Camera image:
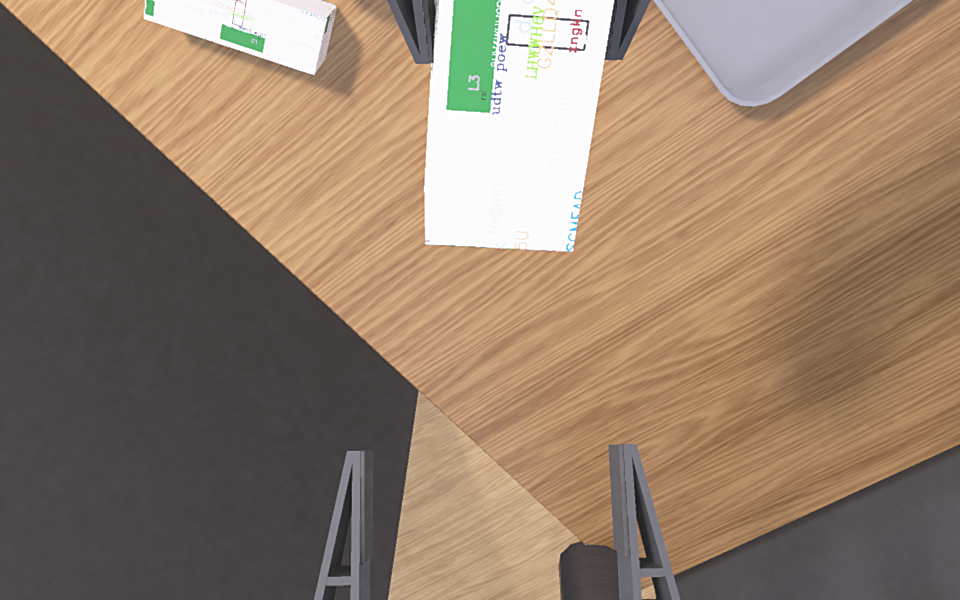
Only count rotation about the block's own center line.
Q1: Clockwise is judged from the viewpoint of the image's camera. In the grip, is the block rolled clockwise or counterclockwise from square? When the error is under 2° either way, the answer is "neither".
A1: Counterclockwise
